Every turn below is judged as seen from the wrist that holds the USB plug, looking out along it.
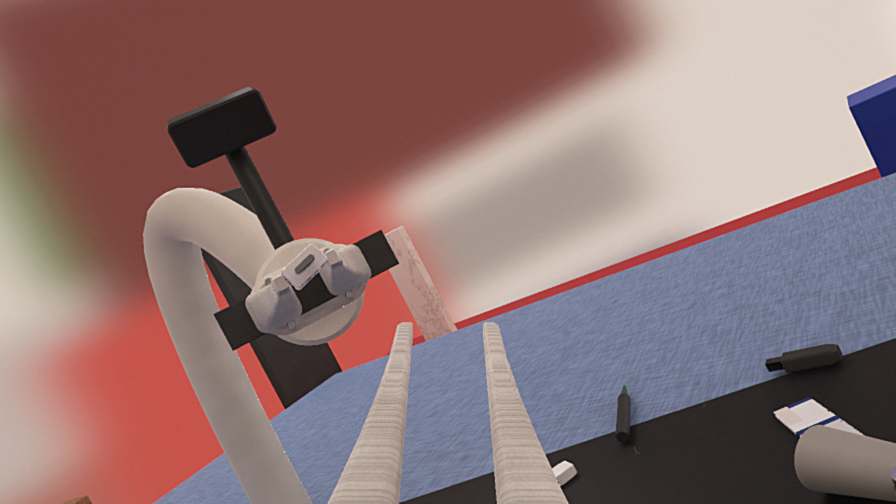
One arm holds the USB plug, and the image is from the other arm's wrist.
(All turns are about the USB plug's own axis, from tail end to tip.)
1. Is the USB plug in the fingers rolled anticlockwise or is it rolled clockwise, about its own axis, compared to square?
Clockwise
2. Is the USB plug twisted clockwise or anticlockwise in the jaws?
Clockwise
